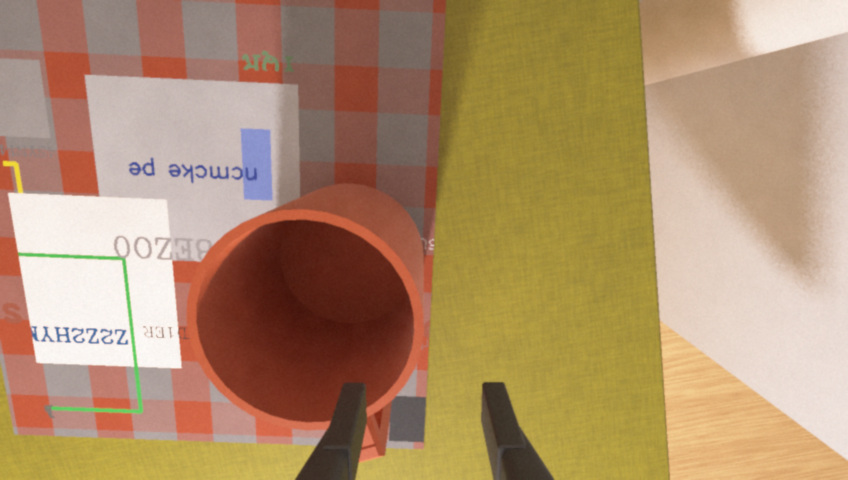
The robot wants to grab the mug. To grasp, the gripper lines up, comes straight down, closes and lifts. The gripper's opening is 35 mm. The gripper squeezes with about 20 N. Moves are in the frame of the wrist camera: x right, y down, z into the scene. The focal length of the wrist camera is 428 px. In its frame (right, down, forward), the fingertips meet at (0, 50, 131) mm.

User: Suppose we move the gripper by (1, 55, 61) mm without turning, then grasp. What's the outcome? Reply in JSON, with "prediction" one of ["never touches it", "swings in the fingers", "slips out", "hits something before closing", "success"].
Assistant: {"prediction": "never touches it"}

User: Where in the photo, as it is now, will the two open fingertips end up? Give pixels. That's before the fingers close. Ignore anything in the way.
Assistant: (386, 473) and (465, 472)

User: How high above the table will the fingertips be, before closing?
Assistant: 77 mm
